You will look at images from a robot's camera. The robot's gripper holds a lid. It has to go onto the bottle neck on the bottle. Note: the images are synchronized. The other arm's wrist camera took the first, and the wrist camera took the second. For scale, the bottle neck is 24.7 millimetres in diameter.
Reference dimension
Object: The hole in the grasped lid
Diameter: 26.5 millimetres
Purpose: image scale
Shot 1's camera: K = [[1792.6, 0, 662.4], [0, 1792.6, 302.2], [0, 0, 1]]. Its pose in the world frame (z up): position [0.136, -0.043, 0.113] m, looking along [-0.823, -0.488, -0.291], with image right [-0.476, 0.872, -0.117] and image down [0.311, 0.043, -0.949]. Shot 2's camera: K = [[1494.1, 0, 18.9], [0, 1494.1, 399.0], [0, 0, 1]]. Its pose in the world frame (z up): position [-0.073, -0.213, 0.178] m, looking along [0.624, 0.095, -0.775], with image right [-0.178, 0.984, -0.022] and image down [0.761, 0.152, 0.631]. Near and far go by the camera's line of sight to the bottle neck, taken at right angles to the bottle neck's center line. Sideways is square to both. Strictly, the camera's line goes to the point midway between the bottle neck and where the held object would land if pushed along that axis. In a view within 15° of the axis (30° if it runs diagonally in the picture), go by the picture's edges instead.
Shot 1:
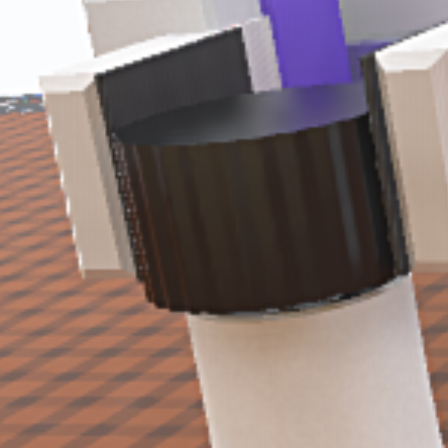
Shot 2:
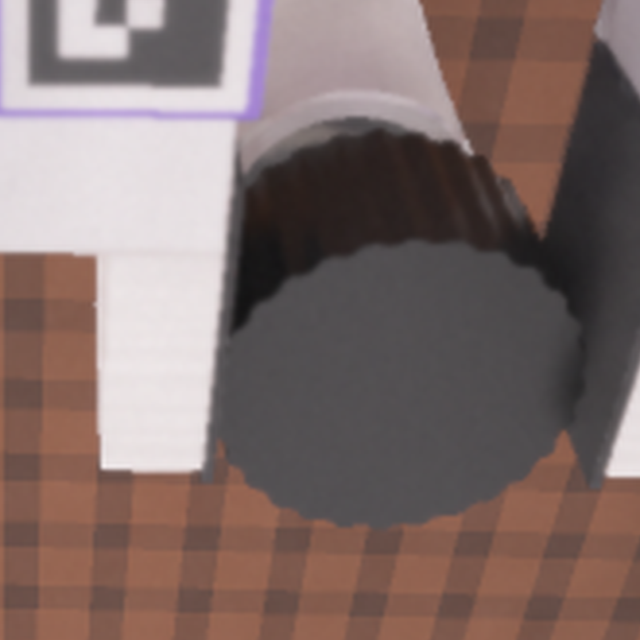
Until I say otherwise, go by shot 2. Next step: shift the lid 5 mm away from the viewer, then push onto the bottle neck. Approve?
No. That move goes the wrong way. Move the lid 5 mm toward the viewer. Then guide it straight on.
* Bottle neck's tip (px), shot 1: [297, 282]
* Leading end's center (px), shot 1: [289, 270]
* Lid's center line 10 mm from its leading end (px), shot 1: [272, 179]
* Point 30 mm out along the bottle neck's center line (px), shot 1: [247, 9]
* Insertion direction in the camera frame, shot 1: [0.12, 0.95, 0.29]
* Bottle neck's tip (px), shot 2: [342, 217]
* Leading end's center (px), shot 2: [364, 277]
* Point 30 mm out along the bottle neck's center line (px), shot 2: [400, 433]
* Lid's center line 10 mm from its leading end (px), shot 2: [382, 343]
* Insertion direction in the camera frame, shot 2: [0.02, -0.63, 0.78]
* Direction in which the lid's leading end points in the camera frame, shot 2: [0.02, -0.63, 0.78]
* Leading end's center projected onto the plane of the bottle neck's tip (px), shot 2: [359, 260]
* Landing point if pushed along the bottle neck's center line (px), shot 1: [294, 294]
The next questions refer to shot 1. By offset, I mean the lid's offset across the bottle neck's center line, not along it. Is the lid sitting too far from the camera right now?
No
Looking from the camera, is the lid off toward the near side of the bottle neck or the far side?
Near side
